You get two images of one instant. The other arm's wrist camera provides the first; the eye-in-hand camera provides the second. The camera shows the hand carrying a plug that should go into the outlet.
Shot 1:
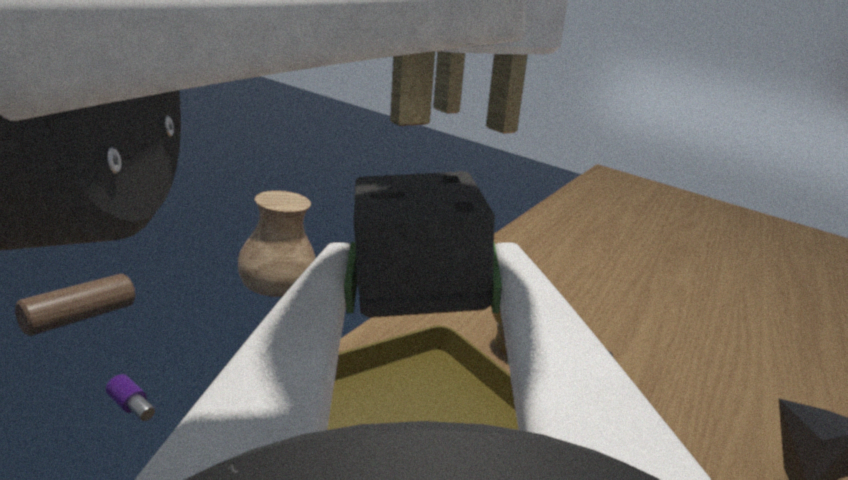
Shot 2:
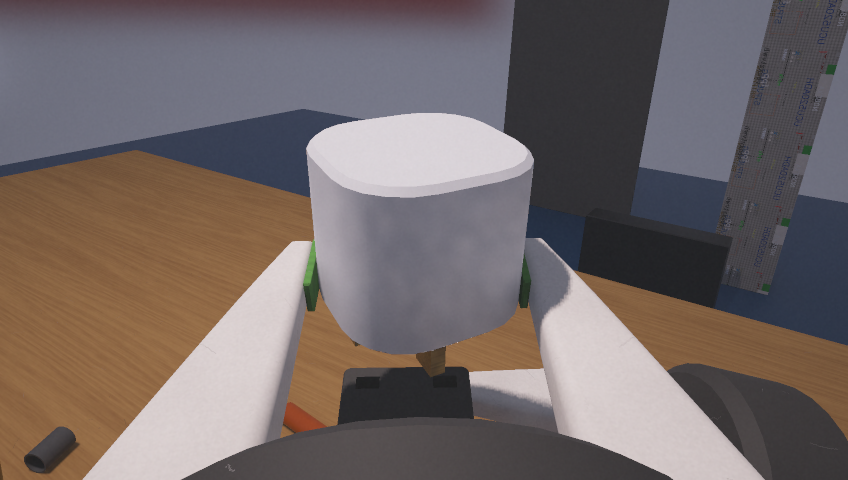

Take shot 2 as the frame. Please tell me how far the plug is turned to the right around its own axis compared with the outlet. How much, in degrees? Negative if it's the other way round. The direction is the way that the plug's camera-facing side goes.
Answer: 26
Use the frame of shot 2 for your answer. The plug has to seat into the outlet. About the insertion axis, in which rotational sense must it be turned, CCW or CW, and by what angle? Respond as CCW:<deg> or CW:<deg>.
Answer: CW:26
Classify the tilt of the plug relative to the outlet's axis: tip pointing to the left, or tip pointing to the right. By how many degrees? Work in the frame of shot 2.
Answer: 1 degree left
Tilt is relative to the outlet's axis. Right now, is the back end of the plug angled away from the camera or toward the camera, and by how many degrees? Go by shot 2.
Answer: Away from the camera, 5 degrees
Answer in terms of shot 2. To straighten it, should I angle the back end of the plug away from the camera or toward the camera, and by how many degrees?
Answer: Toward the camera, 5 degrees
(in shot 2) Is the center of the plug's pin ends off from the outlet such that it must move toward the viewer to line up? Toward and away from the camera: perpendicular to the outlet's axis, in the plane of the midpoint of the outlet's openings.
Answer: yes
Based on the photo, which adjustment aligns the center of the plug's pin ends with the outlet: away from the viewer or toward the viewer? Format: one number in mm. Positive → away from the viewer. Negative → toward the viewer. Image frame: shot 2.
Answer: -4.7
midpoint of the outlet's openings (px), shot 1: [418, 194]
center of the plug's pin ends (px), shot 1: [438, 122]
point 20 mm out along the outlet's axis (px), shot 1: [416, 111]
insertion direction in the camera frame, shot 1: [0.02, 0.92, 0.39]
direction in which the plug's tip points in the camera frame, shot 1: [-0.07, 0.92, 0.39]
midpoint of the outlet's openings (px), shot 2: [406, 408]
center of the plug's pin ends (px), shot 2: [416, 349]
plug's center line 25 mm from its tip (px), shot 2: [417, 267]
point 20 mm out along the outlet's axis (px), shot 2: [404, 356]
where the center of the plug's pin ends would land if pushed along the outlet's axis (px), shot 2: [417, 395]
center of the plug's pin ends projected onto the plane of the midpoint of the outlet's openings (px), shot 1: [439, 196]
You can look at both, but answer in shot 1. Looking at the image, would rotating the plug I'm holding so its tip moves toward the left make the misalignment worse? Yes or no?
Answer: Yes
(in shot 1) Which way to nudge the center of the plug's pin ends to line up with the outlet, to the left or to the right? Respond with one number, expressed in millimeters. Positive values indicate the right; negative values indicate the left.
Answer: -5.0
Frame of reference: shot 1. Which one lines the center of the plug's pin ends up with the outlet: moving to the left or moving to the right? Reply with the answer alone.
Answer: left
